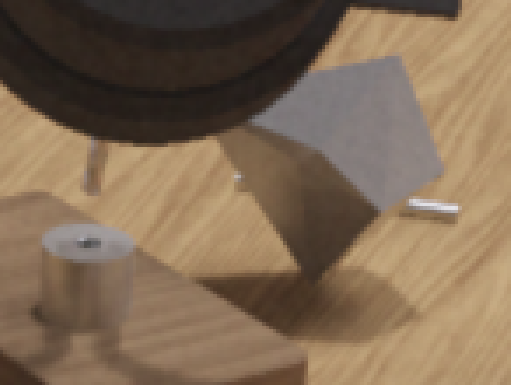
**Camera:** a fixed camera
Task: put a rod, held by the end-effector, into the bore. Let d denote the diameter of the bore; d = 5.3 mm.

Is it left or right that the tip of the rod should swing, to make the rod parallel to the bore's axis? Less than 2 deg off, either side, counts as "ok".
Right

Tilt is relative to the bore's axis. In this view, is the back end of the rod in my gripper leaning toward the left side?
No

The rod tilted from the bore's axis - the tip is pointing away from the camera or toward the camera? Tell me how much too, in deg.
Can't tell exactly from this view: probably between 26 deg toward and 13 deg away. I'd look again from closer, or from another side.
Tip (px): (90, 191)
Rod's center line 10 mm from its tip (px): (99, 148)
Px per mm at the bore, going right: 4.8
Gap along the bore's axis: 1.04 cm
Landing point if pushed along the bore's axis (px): (88, 237)
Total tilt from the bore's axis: 9 deg
